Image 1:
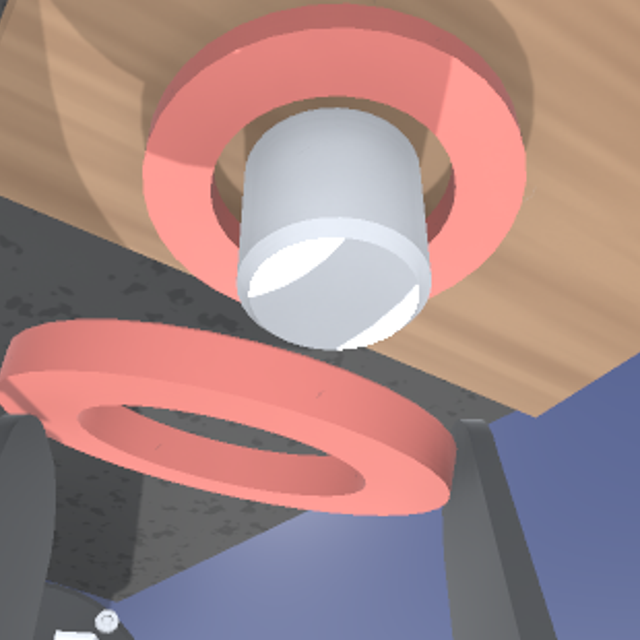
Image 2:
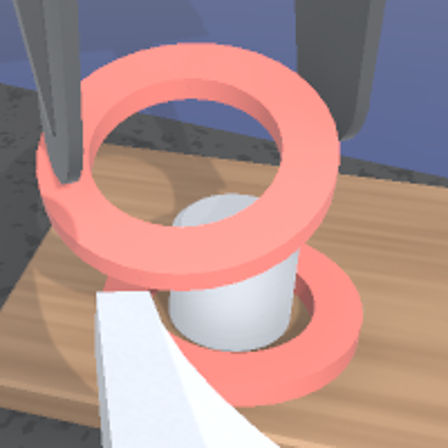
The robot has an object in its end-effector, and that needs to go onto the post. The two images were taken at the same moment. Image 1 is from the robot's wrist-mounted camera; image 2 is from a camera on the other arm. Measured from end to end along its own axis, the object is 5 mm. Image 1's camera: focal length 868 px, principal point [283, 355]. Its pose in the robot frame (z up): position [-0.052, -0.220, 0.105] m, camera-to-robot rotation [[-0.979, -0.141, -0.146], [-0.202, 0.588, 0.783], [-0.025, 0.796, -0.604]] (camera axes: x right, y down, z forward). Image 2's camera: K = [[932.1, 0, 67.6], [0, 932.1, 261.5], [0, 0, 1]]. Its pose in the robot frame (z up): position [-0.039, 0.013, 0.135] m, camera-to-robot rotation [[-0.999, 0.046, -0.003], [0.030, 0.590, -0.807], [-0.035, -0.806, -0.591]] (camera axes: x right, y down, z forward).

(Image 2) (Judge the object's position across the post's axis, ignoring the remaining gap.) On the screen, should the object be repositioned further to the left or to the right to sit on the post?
It should be repositioned further to the right.
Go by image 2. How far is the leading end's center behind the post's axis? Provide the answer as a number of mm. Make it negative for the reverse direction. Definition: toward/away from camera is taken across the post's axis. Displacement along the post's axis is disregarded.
-7
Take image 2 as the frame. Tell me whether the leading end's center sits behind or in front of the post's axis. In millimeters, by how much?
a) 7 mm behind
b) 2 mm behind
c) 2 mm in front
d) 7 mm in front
d
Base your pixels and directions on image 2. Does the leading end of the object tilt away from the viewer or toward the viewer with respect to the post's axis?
Away
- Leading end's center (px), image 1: [232, 411]
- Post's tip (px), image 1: [333, 298]
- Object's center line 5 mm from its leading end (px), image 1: [222, 452]
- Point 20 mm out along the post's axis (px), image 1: [335, 430]
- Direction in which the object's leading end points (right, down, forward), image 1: [0.21, -0.92, 0.33]
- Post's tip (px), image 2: [236, 223]
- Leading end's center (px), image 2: [185, 168]
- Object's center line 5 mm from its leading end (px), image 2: [184, 150]
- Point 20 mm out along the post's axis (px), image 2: [244, 133]
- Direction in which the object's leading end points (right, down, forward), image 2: [0.15, 0.56, 0.82]
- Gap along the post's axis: 16 mm
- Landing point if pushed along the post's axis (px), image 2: [182, 240]
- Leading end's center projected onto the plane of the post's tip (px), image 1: [239, 309]
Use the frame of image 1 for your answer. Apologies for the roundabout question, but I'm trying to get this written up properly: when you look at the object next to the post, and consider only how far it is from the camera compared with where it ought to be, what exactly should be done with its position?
Move it closer to the camera
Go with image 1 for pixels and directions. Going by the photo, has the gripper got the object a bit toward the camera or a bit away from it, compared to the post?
A bit away from the camera, 3 mm.
